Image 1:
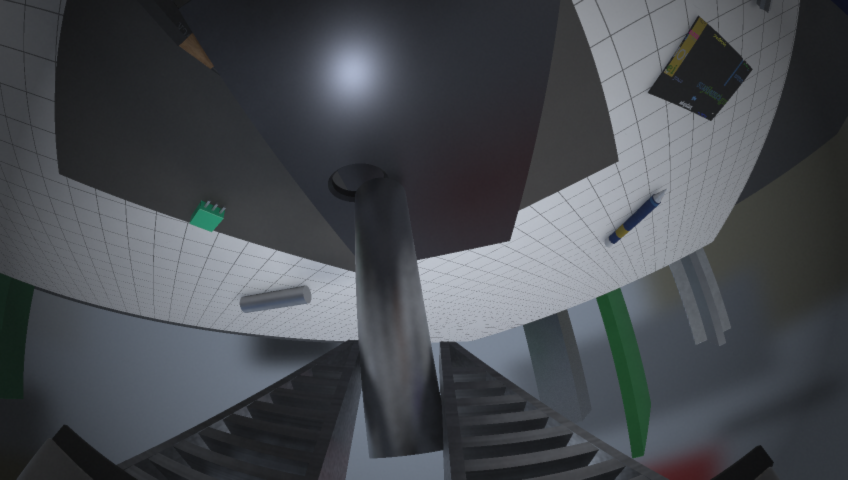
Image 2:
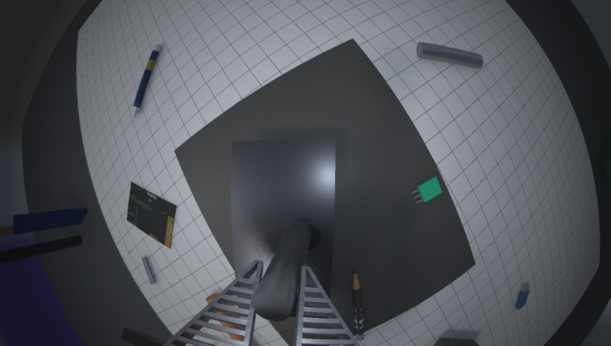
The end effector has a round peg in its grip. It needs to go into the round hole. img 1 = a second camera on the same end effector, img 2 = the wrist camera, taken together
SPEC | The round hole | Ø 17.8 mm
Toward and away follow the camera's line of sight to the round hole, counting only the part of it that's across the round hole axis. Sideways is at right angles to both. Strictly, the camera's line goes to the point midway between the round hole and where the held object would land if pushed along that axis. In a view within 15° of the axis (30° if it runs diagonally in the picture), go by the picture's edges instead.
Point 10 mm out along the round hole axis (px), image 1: (360, 209)

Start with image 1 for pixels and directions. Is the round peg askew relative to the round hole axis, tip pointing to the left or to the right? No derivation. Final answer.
Right
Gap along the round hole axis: 0.30 cm
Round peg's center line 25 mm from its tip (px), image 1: (385, 258)

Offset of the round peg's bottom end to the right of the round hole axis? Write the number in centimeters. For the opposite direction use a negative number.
0.69

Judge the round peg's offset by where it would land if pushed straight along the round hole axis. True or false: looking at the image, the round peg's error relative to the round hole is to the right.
True
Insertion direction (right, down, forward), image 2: [0.11, 0.01, 0.99]
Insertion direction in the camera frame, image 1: [-0.16, -0.88, 0.45]
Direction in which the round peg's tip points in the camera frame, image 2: [0.13, -0.18, 0.98]
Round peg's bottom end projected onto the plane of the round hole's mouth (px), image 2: (300, 230)
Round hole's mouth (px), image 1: (358, 184)
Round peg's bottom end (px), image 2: (299, 231)

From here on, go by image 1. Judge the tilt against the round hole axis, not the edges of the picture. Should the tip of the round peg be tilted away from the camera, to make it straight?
No

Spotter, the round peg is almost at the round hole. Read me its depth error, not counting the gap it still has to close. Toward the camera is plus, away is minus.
-4.3 mm
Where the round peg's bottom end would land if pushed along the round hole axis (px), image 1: (379, 190)
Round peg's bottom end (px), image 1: (380, 197)
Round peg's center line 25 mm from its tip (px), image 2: (293, 248)
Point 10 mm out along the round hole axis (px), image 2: (306, 242)
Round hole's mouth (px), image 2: (307, 238)

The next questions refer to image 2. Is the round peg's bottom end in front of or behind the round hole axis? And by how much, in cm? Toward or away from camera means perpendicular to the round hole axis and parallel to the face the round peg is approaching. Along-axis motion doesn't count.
In front, 0.31 cm

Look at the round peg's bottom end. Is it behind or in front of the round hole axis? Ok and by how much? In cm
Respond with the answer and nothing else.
In front, 0.31 cm
